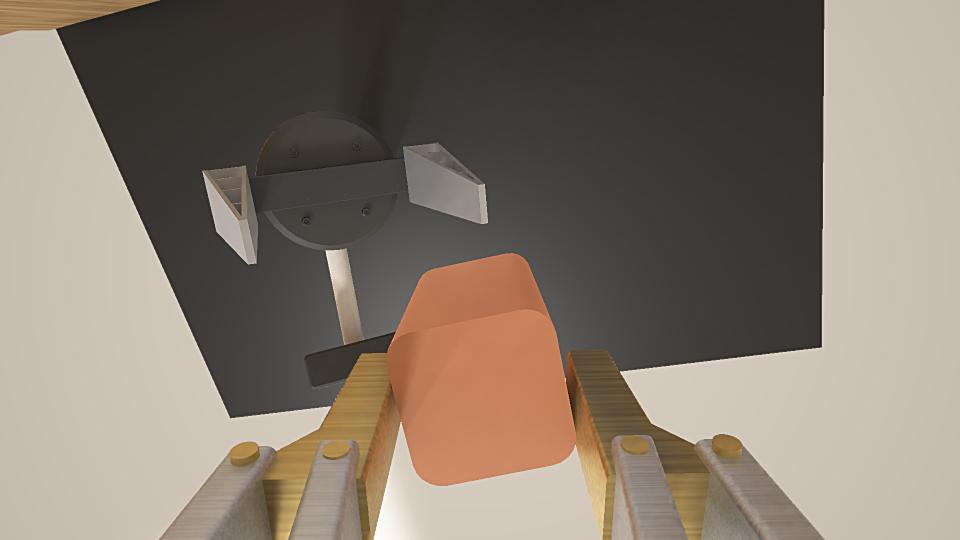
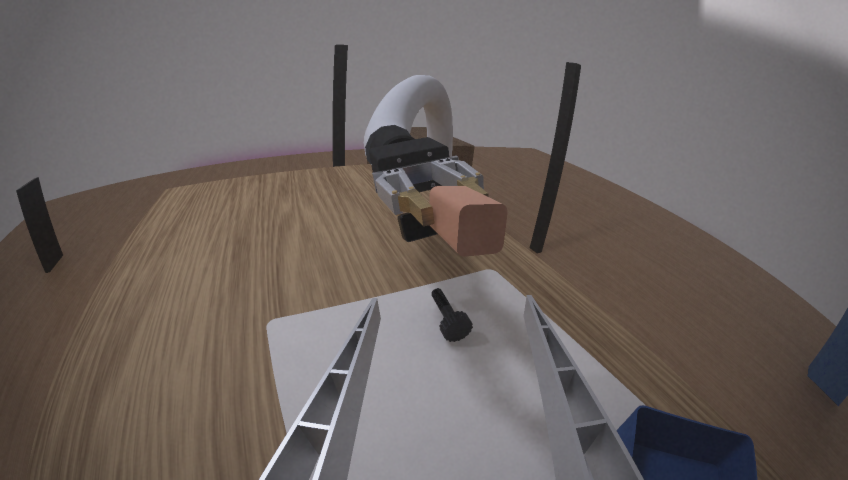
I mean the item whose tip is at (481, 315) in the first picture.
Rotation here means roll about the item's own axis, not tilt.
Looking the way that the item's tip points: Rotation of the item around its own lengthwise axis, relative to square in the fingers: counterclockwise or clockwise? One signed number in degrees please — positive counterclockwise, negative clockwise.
11.2

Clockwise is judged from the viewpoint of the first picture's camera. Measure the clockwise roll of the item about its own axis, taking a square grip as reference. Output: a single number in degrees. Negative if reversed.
-11.2
